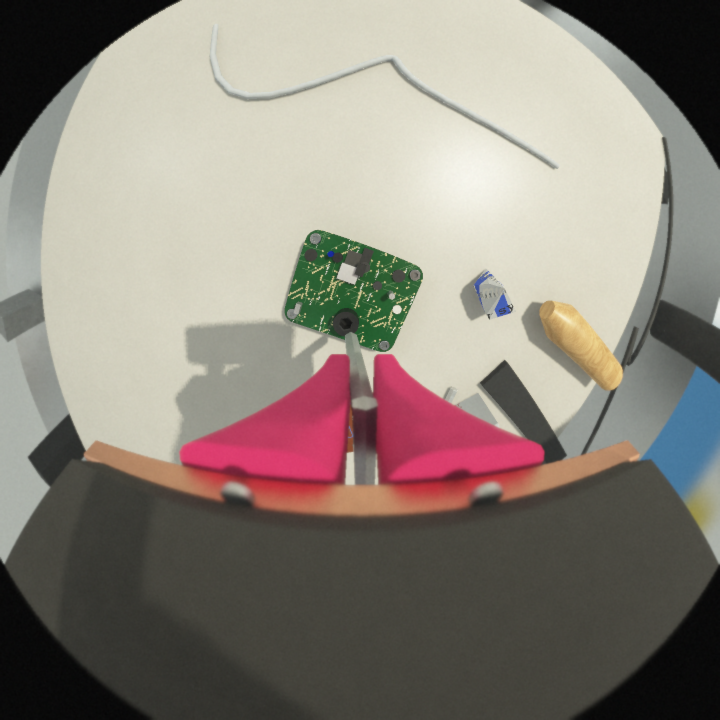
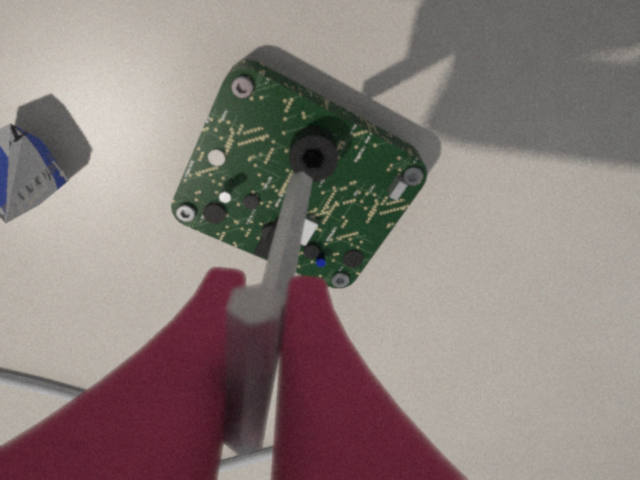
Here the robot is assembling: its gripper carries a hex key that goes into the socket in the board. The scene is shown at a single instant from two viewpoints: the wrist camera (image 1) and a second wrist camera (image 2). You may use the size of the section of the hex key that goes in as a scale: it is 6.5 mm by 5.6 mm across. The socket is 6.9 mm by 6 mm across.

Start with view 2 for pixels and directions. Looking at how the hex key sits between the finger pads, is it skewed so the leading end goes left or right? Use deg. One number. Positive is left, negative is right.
-5.0
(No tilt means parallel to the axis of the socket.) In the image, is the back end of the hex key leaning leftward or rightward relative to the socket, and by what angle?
Leftward, 5.6°
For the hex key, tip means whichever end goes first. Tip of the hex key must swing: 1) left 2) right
1
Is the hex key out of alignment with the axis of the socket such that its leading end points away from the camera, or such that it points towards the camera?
towards
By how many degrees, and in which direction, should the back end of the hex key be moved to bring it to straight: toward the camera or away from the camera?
4.9°, toward the camera
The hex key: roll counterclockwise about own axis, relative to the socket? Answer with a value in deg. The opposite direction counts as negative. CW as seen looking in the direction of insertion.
+20.5
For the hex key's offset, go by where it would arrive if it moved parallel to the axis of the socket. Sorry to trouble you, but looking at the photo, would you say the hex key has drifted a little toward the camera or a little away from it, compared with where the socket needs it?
toward
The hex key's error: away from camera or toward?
Toward the camera.
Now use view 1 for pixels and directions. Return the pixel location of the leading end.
(350, 338)
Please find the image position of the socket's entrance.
(345, 324)
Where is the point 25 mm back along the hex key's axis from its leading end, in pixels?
(353, 354)
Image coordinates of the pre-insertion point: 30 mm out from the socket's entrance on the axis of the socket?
(341, 345)
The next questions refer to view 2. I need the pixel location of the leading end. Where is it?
(300, 182)
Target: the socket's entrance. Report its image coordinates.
(313, 159)
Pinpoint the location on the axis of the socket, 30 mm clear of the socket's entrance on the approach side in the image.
(314, 208)
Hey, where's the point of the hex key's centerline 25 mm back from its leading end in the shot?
(287, 240)
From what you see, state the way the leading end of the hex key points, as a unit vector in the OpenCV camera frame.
[0.09, -0.60, 0.80]
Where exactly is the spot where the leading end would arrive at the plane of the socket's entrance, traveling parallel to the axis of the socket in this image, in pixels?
(301, 154)
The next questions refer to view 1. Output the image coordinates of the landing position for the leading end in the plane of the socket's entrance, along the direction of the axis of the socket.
(352, 326)
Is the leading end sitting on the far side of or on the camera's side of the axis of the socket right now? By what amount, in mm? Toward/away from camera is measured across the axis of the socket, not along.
0.5 mm to the far side
